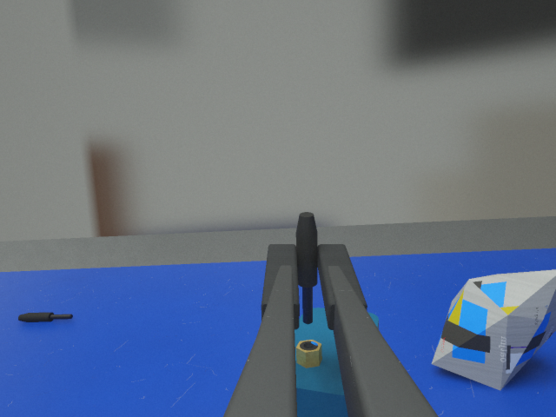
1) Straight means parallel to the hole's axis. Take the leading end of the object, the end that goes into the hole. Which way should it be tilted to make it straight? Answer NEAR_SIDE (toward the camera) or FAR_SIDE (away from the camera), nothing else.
NEAR_SIDE
